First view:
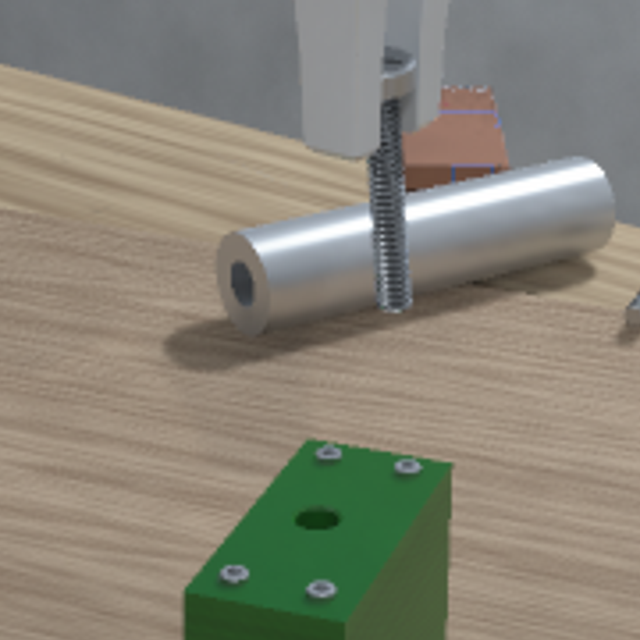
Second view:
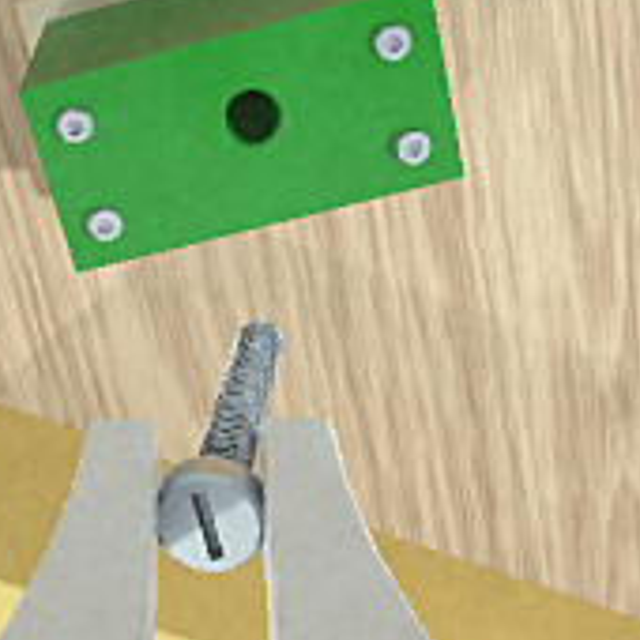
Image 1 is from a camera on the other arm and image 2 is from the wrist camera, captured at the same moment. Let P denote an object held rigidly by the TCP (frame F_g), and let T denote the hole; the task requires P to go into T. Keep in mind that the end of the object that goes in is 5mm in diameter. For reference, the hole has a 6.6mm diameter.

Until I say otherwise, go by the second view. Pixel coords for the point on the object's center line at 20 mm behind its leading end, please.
(235, 430)
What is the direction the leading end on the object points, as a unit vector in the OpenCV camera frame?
[0.15, -0.50, 0.85]
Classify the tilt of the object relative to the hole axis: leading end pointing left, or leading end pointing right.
Right
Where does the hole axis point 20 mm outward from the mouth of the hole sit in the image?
(257, 170)
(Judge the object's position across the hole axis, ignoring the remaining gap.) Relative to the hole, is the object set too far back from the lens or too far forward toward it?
Too far back from the lens, 12.4 mm.
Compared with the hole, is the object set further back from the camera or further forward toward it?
Further back
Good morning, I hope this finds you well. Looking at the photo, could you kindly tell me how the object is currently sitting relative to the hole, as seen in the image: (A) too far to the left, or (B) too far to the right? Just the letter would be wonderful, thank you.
A
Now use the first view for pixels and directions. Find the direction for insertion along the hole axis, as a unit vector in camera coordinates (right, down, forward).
[-0.03, 0.92, 0.39]
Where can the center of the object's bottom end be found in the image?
(394, 304)
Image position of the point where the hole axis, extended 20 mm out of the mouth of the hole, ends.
(318, 394)
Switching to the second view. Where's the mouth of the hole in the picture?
(252, 118)
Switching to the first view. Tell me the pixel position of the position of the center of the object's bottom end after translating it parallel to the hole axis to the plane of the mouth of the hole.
(388, 541)
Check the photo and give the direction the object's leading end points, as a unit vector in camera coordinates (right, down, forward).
[0.04, 0.86, 0.51]
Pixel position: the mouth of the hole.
(317, 517)
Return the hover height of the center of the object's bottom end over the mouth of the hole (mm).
37.2
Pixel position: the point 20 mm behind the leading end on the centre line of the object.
(386, 176)
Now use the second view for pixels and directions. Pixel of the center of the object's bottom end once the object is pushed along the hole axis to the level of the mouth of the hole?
(250, 218)
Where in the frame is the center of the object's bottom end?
(260, 340)
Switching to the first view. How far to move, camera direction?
6.9 mm away from the camera.
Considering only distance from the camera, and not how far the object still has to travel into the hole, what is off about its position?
It is too close to the camera
